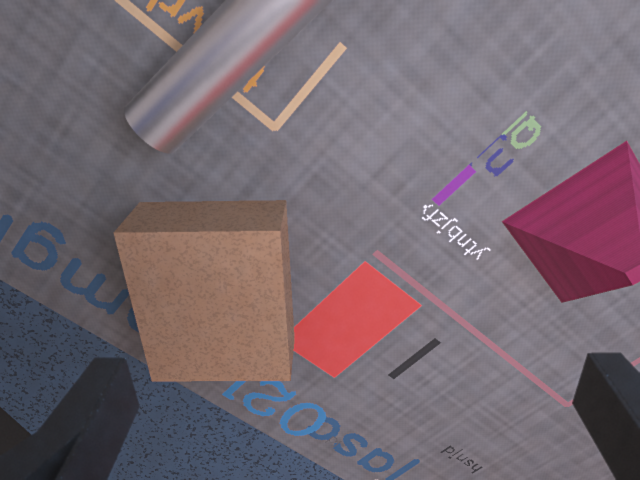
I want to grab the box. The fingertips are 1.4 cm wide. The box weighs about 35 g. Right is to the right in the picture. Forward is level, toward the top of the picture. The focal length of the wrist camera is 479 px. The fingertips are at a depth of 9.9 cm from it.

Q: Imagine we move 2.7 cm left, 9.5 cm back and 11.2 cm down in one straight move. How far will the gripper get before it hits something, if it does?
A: About 11.8 cm

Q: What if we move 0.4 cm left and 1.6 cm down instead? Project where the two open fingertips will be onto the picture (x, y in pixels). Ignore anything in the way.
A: (141, 333) and (532, 328)

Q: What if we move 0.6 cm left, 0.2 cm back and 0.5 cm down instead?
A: (113, 370) and (536, 366)

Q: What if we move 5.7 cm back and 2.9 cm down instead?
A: (199, 445) and (489, 444)

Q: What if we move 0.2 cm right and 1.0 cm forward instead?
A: (134, 344) and (603, 339)

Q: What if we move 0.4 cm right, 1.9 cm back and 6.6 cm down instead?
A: (224, 283) and (489, 279)
